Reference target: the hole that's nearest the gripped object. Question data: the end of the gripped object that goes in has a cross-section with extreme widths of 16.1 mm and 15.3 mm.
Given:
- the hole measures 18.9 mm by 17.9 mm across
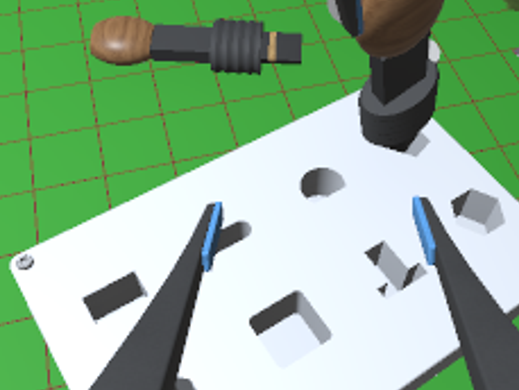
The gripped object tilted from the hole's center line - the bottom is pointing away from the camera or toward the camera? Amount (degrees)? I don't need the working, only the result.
Away, 18°

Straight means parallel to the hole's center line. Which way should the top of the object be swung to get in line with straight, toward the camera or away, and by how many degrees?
Away from the camera, 18°

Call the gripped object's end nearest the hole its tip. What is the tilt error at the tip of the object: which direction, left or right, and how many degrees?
Right, 5°

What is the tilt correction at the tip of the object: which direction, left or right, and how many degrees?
Left, 5°

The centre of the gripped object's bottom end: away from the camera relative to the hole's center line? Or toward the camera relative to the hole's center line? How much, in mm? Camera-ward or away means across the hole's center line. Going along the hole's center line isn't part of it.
Toward, 5.9 mm

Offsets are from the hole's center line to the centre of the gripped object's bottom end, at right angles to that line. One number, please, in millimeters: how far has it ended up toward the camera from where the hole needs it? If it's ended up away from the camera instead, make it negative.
+5.9 mm

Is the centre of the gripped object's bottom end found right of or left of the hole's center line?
Left

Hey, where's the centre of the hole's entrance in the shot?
(408, 140)

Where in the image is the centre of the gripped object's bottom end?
(398, 136)

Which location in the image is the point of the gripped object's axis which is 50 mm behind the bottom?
(398, 77)

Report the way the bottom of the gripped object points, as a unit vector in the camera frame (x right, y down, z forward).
[0.12, 0.31, 0.94]

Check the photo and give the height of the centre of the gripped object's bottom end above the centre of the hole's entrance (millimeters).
7.2 mm

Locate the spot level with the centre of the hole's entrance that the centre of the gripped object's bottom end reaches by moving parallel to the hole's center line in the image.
(395, 147)
